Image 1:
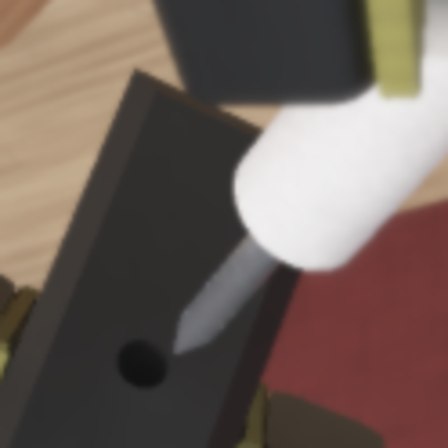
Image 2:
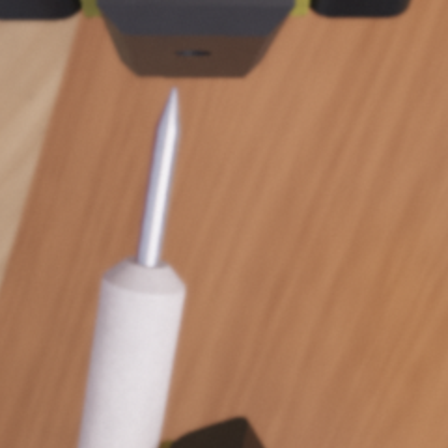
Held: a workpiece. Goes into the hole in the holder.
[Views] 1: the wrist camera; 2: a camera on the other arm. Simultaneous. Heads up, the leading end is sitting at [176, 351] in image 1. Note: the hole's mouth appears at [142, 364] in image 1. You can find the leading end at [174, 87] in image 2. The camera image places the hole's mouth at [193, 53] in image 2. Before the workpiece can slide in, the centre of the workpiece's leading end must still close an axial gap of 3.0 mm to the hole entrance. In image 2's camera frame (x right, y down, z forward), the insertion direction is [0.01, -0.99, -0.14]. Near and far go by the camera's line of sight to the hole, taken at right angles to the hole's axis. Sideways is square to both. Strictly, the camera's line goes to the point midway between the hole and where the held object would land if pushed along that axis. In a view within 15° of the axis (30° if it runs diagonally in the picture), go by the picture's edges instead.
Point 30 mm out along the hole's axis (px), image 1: [230, 169]
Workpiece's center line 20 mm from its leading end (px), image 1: [307, 197]
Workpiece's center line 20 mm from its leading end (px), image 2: [142, 290]
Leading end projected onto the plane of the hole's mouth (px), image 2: [174, 53]
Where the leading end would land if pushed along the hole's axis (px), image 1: [168, 367]
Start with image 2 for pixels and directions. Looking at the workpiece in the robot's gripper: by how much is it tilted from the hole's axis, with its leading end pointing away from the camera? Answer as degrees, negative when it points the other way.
-12
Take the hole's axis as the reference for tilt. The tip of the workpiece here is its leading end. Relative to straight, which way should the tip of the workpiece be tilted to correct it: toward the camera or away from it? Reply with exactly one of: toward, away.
away
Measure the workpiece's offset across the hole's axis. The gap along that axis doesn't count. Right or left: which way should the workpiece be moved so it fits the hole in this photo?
right
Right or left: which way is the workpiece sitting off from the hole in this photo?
left
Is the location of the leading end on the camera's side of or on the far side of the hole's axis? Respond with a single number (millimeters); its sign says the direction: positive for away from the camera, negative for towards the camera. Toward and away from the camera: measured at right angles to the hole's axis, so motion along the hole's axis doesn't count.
1
